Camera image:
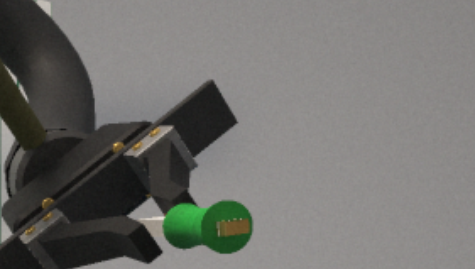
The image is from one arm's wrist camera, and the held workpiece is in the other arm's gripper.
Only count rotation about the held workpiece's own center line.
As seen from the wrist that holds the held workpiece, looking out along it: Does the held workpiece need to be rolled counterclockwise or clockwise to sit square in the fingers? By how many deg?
Clockwise, 30.6 degrees

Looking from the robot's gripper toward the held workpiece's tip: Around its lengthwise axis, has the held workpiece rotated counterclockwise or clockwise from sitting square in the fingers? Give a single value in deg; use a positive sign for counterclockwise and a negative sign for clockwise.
+30.6
